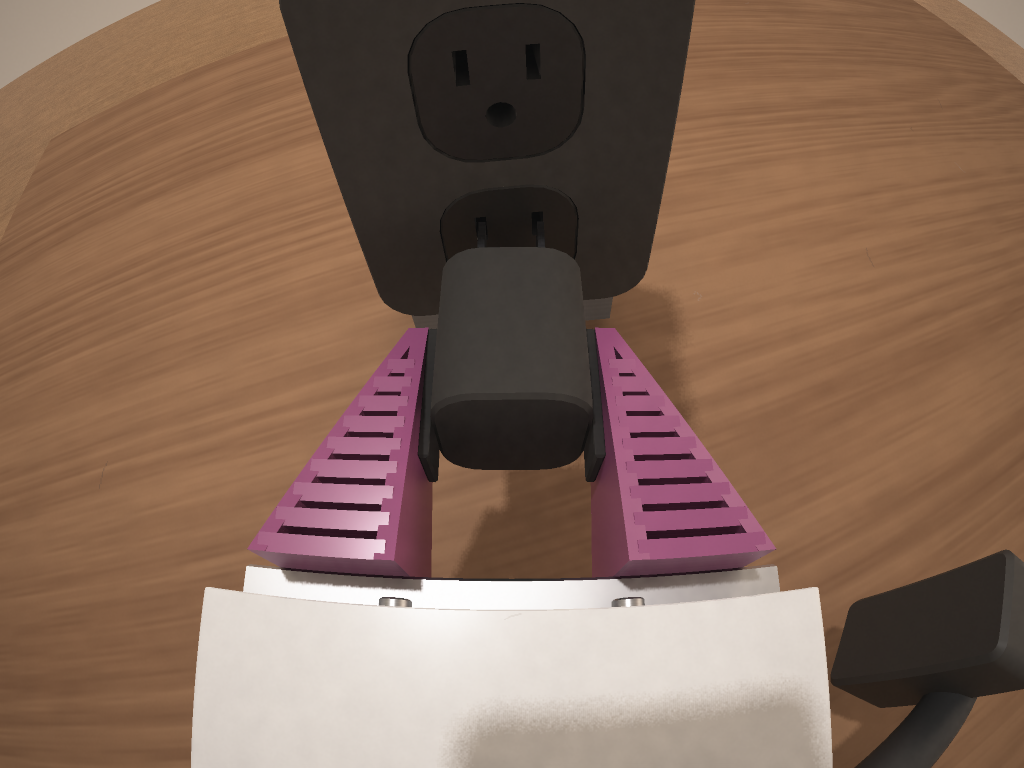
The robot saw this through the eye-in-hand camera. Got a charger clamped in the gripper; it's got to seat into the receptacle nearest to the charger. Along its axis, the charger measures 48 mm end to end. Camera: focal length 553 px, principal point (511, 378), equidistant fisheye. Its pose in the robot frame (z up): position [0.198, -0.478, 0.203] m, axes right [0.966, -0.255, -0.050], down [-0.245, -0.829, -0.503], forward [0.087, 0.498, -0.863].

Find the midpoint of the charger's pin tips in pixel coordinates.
(511, 246)
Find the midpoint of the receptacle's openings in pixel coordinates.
(510, 241)
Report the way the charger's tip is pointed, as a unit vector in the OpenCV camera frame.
[0.00, -0.86, 0.51]
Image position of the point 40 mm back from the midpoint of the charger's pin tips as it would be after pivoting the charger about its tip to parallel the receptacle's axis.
(529, 399)
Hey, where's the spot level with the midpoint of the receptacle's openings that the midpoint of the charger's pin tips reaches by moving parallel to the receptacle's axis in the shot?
(510, 241)
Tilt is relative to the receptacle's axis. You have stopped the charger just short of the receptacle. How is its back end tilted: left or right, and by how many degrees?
Left, 4.7°
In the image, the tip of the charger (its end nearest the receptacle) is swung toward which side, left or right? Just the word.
right
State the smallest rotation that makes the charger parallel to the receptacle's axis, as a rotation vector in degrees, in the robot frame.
[0, 0, 5]
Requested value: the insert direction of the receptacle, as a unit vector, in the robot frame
[0.17, 0.99, 0.00]
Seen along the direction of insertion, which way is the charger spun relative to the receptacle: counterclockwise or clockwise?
It's spun clockwise.
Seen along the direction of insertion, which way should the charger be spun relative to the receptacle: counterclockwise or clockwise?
It should be spun counterclockwise.
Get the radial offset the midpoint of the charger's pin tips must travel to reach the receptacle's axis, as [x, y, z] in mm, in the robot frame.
[0.0, 0.0, -0.3]
